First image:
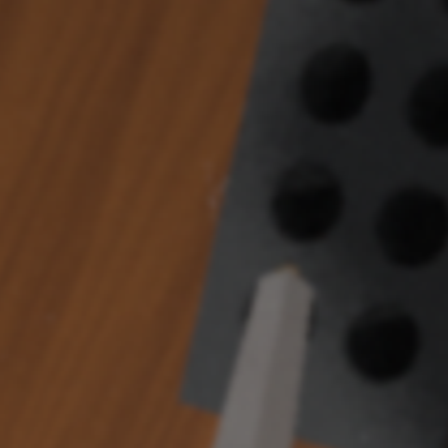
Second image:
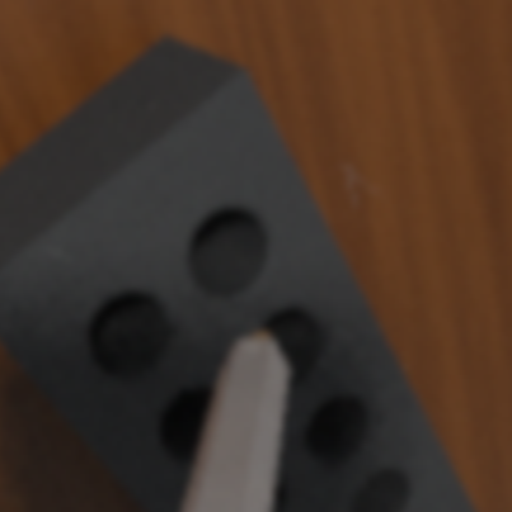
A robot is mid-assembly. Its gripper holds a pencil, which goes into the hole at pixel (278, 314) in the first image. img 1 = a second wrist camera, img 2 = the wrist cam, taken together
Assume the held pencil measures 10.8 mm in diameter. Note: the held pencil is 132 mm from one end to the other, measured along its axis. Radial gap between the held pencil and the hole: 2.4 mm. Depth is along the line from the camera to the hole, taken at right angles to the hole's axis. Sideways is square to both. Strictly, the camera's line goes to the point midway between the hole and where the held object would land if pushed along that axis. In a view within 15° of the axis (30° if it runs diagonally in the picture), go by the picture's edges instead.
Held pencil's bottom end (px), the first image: [290, 265]
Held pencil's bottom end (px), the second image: [263, 331]
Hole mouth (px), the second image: [231, 255]
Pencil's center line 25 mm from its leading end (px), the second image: [253, 380]
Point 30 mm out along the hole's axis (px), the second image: [312, 311]
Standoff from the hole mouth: 9.9 mm
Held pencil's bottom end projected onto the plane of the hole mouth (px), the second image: [239, 312]
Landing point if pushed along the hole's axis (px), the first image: [309, 272]
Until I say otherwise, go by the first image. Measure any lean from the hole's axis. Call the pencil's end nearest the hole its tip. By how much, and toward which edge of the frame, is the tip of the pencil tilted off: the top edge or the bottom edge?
18.7° toward the top edge
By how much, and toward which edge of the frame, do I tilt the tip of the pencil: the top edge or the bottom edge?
18.7° toward the bottom edge
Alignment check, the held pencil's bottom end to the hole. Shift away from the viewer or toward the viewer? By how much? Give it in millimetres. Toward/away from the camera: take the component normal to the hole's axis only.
4.4 mm away
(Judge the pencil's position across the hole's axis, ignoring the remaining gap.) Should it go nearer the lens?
No
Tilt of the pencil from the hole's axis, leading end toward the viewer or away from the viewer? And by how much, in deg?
24.5° away
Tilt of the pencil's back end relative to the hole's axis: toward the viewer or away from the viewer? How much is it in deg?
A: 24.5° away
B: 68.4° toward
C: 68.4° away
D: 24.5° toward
D
